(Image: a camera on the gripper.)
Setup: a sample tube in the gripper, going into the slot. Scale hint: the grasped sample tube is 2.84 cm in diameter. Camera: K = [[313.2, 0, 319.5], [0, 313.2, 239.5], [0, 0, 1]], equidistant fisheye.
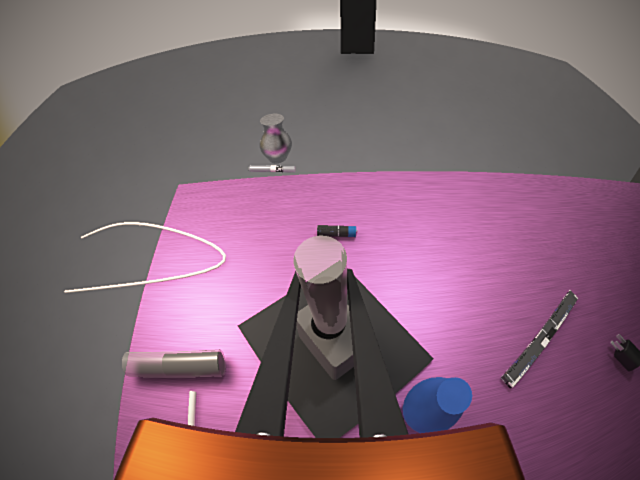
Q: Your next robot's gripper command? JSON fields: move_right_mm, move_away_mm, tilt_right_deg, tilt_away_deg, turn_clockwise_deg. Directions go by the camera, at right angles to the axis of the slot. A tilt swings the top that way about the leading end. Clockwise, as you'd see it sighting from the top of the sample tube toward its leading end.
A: {"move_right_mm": -2.2, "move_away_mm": -1.4, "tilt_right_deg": 3, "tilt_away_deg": 7, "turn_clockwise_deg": 0}

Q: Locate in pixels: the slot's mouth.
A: (328, 323)

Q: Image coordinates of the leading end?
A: (330, 318)

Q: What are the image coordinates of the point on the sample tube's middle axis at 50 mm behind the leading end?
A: (327, 299)

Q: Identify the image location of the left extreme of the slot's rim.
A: (310, 323)

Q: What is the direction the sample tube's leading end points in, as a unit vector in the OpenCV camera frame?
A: [0.08, 0.50, 0.86]

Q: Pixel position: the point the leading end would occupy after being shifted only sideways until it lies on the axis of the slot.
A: (328, 320)

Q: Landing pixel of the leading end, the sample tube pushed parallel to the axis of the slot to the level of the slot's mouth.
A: (330, 321)

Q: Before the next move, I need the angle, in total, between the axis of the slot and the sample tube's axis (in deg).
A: 8°
